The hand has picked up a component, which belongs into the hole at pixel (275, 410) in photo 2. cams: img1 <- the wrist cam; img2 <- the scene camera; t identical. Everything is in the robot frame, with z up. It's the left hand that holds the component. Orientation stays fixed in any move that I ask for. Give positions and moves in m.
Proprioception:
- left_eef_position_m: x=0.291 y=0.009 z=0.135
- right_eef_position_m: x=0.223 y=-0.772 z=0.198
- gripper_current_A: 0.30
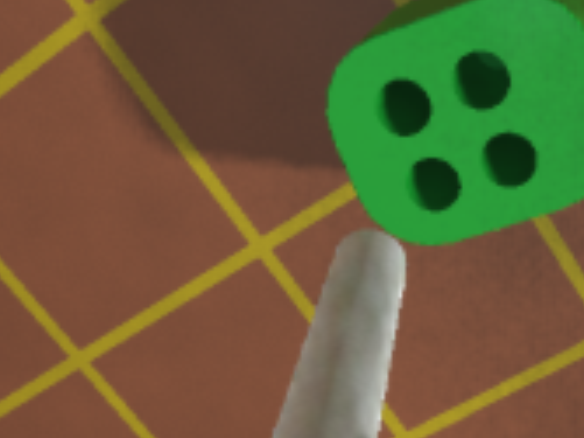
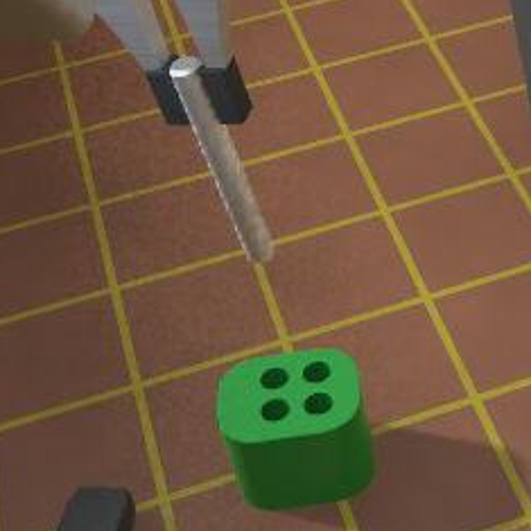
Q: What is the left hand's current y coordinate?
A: 0.009 m
